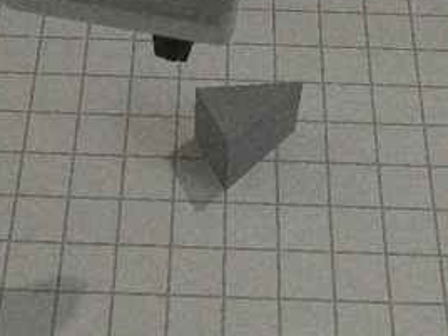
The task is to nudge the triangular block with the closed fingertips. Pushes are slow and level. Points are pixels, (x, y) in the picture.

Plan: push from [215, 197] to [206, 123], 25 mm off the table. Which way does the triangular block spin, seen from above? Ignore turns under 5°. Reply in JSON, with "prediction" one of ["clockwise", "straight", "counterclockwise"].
{"prediction": "clockwise"}
